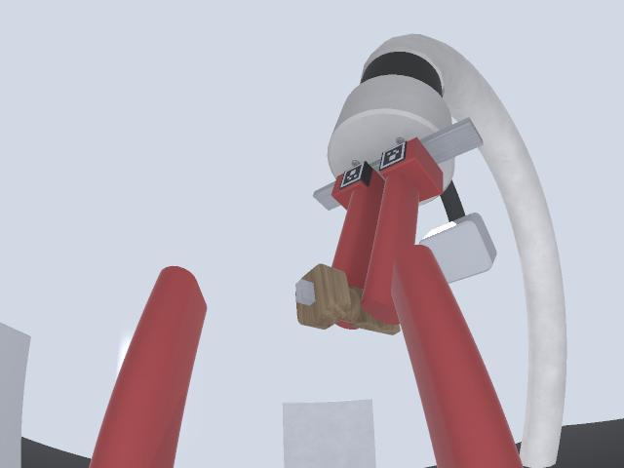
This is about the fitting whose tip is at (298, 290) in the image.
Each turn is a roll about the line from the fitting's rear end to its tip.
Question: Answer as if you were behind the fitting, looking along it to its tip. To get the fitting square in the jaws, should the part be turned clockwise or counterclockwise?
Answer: counterclockwise
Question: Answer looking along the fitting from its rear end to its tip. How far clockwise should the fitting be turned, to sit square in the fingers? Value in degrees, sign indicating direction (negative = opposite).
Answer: -18
